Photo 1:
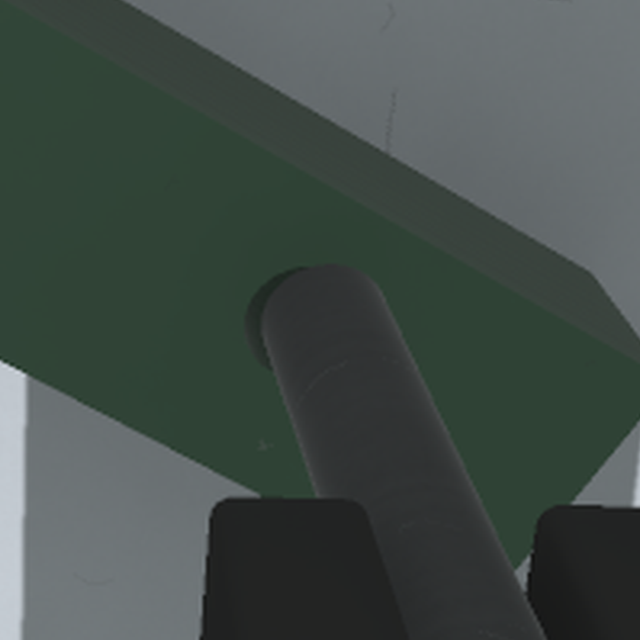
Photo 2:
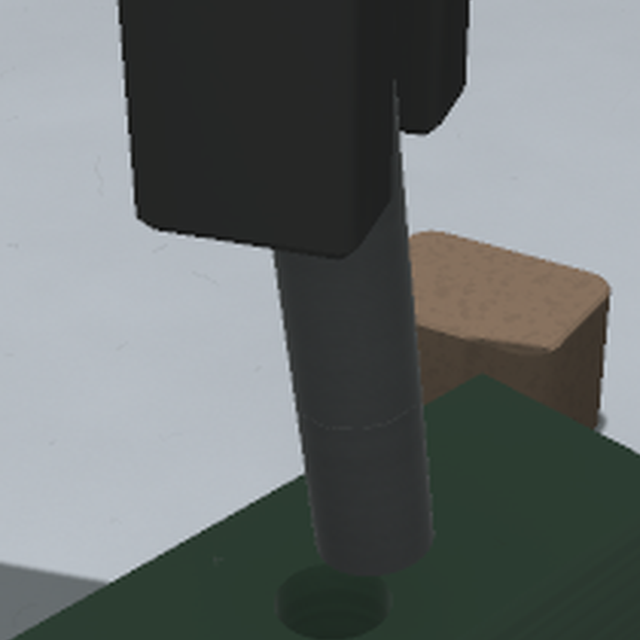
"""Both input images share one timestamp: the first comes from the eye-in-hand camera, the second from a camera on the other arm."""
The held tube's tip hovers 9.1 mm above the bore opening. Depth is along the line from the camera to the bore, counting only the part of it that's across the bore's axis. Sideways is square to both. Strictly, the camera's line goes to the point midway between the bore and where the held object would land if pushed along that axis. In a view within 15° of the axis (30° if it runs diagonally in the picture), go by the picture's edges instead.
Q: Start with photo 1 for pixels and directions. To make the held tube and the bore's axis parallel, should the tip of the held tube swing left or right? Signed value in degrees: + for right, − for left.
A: 0.7
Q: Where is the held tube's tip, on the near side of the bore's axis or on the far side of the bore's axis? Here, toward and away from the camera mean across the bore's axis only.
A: Near side
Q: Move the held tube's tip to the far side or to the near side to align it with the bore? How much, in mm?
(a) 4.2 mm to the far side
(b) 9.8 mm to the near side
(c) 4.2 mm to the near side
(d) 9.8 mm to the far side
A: a
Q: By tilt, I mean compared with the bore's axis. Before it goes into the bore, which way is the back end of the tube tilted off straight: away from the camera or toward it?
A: The back end is tilted 4.6° away from the camera.
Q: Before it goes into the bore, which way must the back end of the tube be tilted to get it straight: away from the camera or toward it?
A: The back end must be tilted 4.6° toward the camera.
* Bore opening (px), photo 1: [305, 323]
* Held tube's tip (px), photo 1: [323, 320]
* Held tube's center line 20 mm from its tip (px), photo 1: [371, 436]
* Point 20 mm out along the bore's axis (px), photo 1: [339, 419]
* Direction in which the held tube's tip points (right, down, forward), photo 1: [-0.05, -0.51, 0.86]
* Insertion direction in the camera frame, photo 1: [-0.01, -0.45, 0.89]
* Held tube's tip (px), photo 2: [374, 537]
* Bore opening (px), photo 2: [332, 600]
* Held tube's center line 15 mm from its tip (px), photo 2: [360, 410]
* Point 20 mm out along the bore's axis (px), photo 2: [326, 437]
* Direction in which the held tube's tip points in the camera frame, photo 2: [0.07, 0.76, 0.64]
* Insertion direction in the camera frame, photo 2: [-0.01, 0.78, 0.62]
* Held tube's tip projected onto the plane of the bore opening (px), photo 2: [375, 608]
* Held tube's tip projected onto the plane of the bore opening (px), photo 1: [308, 280]
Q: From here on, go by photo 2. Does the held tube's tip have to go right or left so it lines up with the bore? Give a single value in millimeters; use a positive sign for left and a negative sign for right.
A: 4.3
